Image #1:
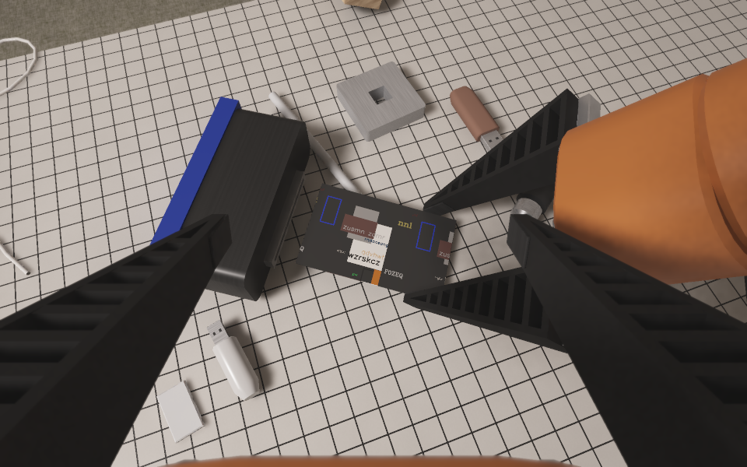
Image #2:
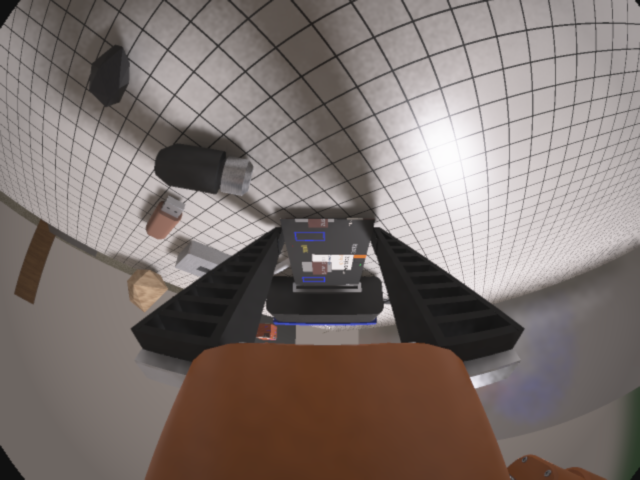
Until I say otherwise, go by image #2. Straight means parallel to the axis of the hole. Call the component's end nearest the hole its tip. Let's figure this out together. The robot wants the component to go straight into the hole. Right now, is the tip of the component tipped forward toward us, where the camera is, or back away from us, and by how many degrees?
Forward toward us, 6 degrees.

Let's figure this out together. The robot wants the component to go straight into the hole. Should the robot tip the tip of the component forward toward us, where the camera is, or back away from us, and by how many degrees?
Back away from us, 6 degrees.
